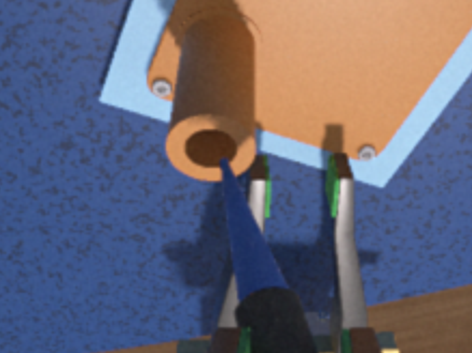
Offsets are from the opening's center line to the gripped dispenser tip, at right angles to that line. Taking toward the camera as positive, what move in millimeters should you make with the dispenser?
3 mm
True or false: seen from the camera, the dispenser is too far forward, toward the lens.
False
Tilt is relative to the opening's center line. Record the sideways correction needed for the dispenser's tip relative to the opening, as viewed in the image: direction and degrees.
Right, 13°
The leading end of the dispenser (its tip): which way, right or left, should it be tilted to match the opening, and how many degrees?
Right, 13°
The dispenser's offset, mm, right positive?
3 mm
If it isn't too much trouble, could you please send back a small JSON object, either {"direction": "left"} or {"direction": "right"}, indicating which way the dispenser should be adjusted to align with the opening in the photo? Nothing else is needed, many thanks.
{"direction": "left"}
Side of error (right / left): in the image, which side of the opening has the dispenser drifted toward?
Right
